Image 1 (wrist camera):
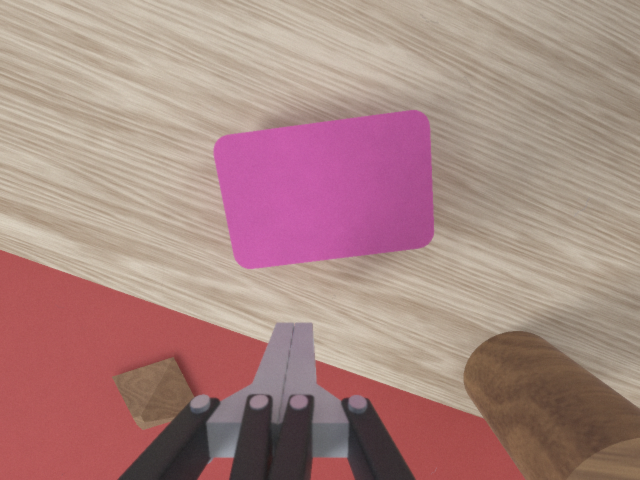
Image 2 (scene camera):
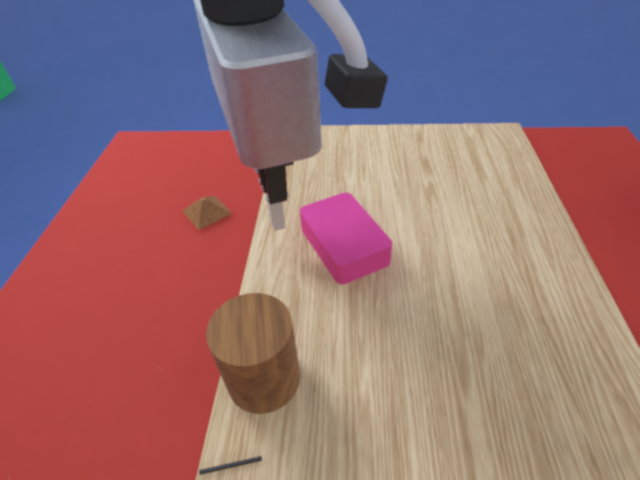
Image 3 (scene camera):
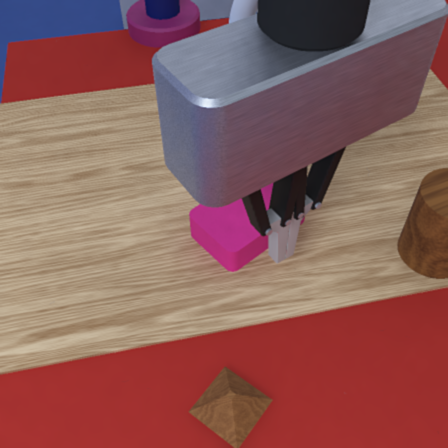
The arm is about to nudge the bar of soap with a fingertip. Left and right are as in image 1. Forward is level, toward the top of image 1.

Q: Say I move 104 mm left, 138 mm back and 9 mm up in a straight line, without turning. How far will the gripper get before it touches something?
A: All the way
